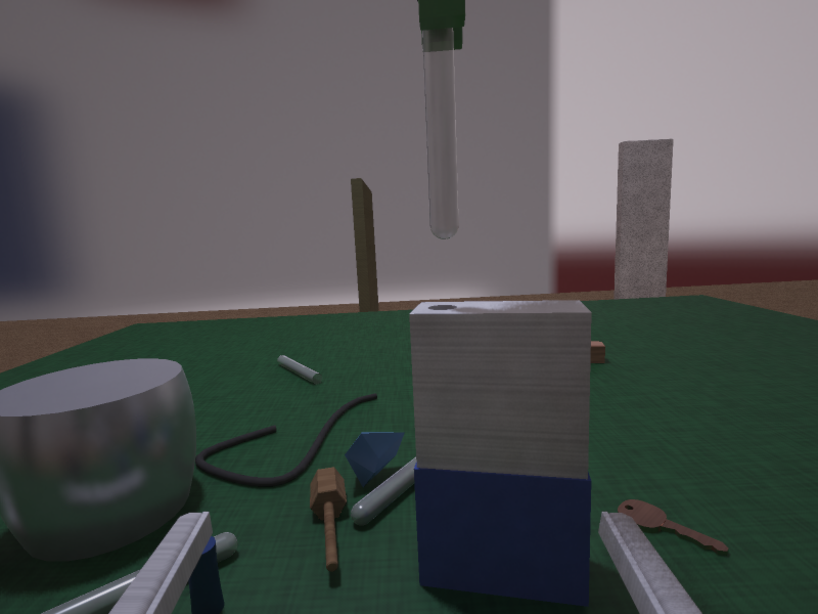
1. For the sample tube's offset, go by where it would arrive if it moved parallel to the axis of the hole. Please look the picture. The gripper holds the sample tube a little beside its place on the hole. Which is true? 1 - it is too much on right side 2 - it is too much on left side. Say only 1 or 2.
1
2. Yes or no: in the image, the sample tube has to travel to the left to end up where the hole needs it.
Yes
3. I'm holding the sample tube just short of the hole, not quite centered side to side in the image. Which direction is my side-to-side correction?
Leftward.
